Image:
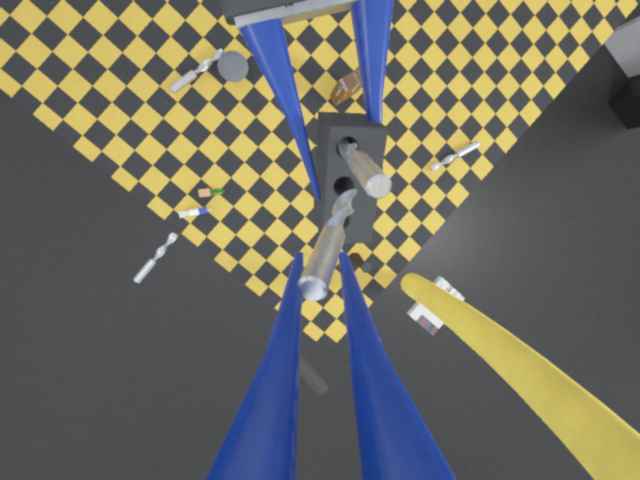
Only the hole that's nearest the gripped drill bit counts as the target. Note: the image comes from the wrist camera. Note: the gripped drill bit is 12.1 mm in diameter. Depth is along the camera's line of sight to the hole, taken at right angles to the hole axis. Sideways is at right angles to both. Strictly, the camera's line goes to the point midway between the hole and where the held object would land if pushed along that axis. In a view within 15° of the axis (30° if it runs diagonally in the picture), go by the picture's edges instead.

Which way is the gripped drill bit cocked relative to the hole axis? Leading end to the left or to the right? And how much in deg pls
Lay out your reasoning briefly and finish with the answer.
Leading end at (349, 194)
50 mm back along its center line: (334, 230)
If it were straight, that would be at (369, 230)
The difference has a component of 30.0 px to the left
At about 1.96 px/mm, that's 30.0 / 1.96 = 15.3 mm
Its rear end leans asin(15.3 / 50) = 18° that way, so its leading end points to the right
Answer: right, 18 degrees

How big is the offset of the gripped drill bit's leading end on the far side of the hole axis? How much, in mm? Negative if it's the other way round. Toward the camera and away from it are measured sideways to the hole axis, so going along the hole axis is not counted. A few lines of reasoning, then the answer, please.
Leading end at (349, 194), hole at (343, 186)
Gap along the axis ≈ 19.6 mm
Pushed straight in, it lands at (343, 184)
Its miss has a component of 2.4 px nearer to the camera
Scale that way ≈ 1.32 px/mm
Offset = 2.4 / 1.32 = 1.8 mm
Answer: -1.8
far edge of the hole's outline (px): (348, 194)
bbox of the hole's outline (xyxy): [333, 176, 353, 196]
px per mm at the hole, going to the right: 1.4
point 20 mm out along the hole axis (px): (349, 197)
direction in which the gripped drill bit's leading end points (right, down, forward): [0.22, -0.49, 0.84]
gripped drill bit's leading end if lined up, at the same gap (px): (349, 197)
